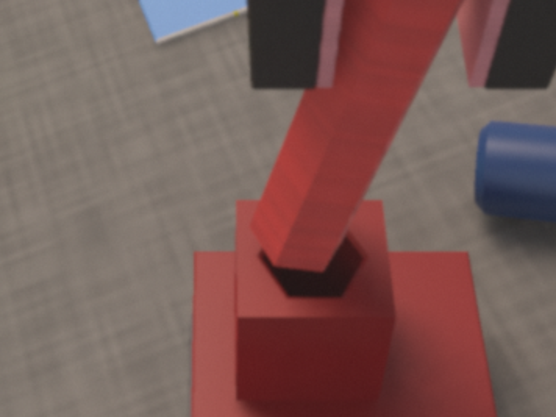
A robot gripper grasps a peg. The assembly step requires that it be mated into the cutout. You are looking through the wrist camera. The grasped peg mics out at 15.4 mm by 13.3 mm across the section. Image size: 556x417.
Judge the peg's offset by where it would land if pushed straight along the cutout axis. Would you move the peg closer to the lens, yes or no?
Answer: Yes
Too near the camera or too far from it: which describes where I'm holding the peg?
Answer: Too far from it.
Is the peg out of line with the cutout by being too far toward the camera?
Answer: No
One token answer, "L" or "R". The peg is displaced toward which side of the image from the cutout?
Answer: L
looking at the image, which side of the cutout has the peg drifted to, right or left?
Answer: left
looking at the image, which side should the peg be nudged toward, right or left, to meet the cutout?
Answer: right
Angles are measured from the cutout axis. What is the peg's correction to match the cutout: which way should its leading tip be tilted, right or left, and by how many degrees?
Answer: Right, 12 degrees
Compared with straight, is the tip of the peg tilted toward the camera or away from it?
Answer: The tip is tilted 3° toward the camera.
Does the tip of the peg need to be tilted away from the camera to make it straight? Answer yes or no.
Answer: yes
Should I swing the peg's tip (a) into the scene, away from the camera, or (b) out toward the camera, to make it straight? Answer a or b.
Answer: a
